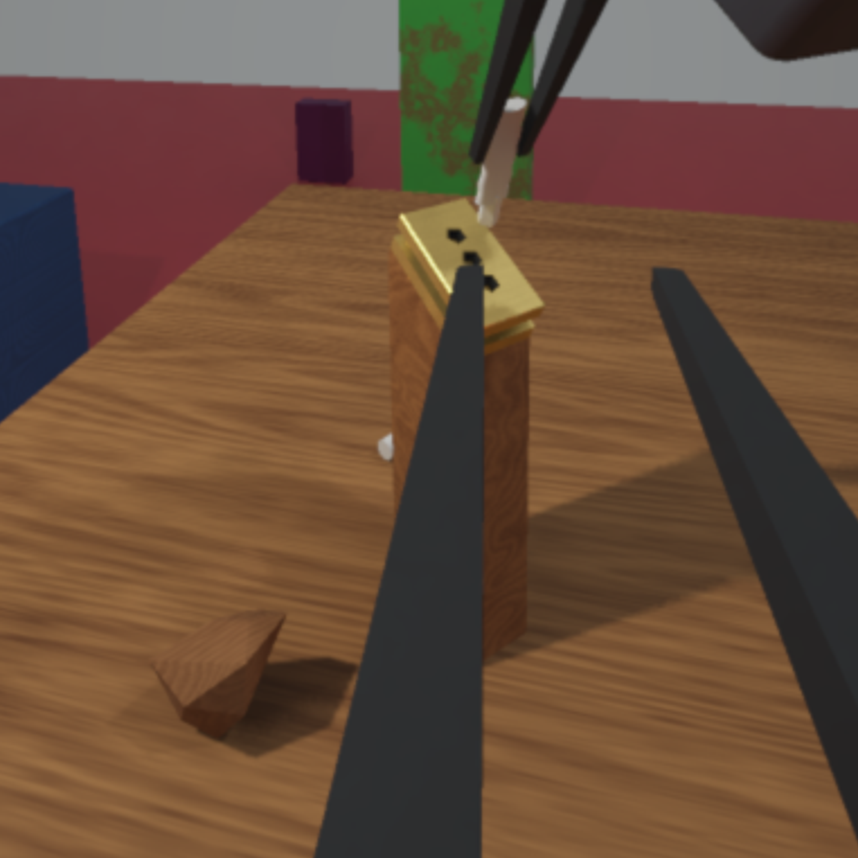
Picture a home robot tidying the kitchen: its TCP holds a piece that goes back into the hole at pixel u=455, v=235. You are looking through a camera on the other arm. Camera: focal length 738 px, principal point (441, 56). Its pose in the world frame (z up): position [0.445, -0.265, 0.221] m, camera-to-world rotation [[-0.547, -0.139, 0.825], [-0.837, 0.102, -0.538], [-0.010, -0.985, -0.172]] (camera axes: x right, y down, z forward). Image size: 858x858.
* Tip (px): (487, 220)
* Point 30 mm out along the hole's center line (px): (477, 175)
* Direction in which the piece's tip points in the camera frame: [-0.11, 0.84, 0.53]
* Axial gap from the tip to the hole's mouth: 5 mm
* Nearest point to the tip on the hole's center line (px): (459, 226)
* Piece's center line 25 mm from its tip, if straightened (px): (506, 171)
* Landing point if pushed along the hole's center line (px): (483, 228)
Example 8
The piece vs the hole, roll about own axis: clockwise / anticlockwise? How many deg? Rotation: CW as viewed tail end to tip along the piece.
Hard to tell from this view: somewhere between 15° clockwise and 21° anticlockwise. A closer look or another angle would help.
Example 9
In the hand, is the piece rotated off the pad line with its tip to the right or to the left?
Right
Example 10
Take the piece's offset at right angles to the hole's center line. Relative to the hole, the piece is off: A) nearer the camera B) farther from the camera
B
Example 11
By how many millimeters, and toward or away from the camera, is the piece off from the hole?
9 mm away from the camera.
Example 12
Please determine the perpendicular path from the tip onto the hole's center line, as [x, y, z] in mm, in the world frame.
[0.6, 12.4, 0.3]
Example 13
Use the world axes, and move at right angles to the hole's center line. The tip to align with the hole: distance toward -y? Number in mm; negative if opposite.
-12
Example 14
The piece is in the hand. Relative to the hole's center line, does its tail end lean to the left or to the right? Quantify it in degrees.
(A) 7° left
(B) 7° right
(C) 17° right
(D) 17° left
A
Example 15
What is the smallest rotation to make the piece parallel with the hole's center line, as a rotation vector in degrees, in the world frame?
[5, -4, 3]
